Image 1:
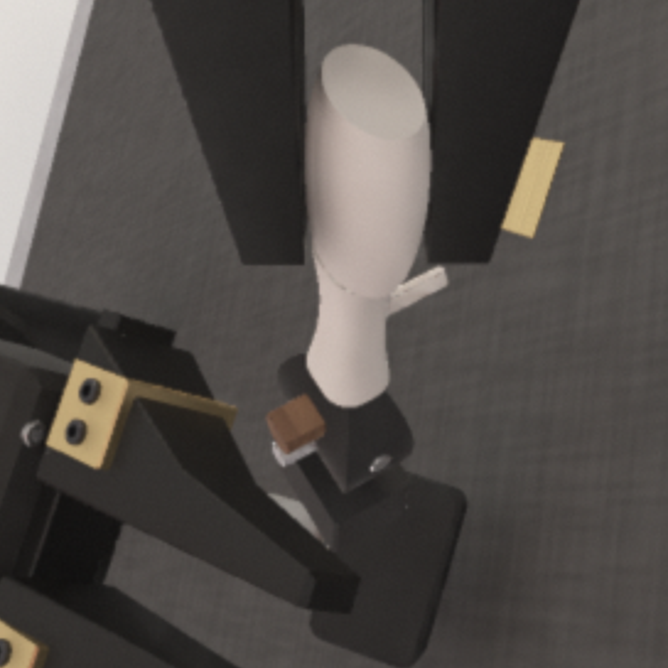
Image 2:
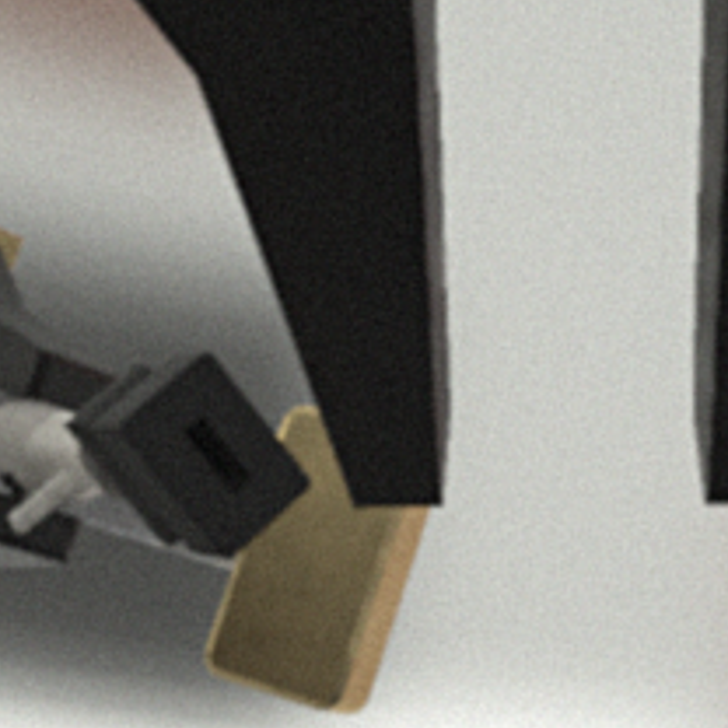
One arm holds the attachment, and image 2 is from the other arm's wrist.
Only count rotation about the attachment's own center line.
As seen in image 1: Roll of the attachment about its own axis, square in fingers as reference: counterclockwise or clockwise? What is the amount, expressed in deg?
counterclockwise, 31.1°
